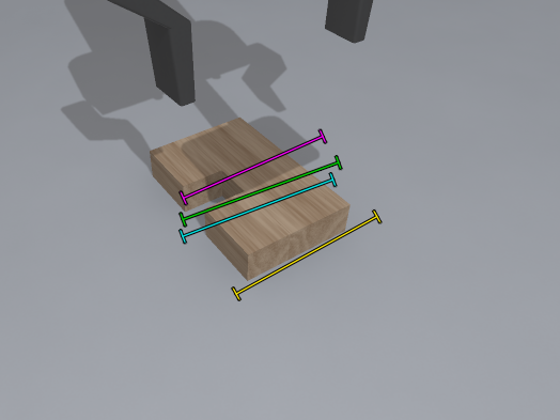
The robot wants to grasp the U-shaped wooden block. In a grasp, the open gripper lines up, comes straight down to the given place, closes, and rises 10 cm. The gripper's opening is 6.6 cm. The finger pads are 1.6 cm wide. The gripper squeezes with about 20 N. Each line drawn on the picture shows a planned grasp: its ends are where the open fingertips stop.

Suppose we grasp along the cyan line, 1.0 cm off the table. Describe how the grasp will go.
It's held firmly, and lifts cleanly.
